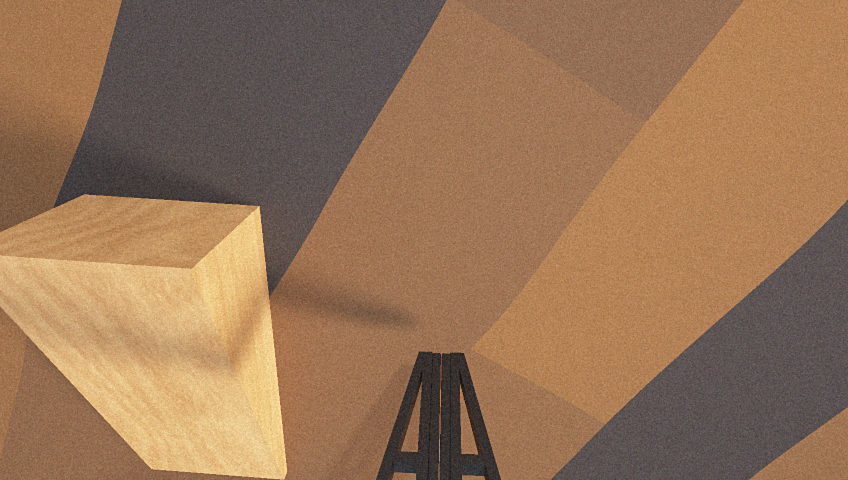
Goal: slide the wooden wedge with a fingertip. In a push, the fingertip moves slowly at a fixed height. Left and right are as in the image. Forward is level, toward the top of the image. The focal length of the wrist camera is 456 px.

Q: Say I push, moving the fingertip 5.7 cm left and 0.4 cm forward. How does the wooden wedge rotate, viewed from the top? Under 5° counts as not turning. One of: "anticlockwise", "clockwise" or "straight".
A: straight

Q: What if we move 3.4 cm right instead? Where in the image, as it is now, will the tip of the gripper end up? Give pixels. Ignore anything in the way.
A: (575, 361)
